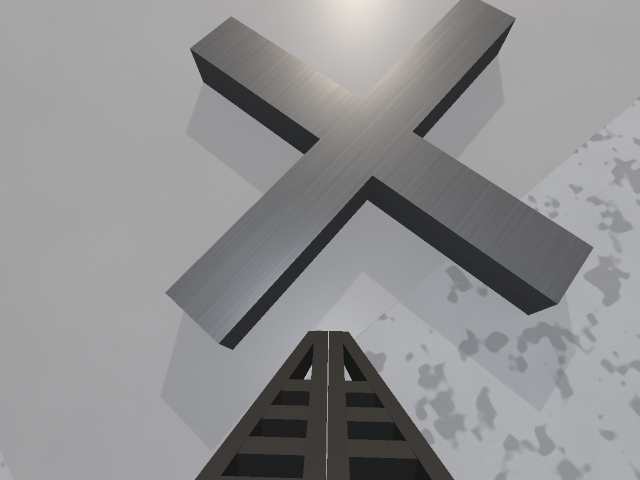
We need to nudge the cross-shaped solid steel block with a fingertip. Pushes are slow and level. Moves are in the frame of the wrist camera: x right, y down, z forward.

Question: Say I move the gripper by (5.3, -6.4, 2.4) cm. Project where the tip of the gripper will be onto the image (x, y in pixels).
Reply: (492, 121)

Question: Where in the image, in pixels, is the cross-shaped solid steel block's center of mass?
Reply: (364, 150)

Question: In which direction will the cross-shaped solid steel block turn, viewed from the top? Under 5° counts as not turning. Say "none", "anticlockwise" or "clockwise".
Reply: anticlockwise

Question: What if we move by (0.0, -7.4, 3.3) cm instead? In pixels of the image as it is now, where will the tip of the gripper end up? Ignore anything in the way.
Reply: (326, 98)
